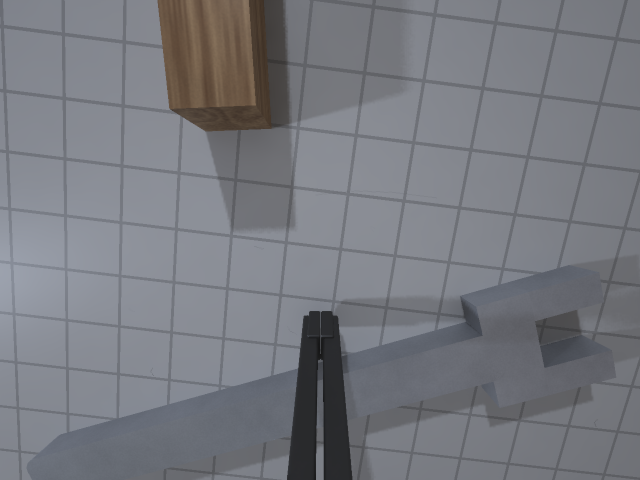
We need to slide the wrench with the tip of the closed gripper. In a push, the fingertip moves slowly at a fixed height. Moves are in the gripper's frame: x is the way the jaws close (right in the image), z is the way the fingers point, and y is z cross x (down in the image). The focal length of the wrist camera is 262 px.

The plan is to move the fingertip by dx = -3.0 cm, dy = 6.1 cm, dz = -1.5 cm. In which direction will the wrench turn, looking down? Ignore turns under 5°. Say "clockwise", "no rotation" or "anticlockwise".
anticlockwise
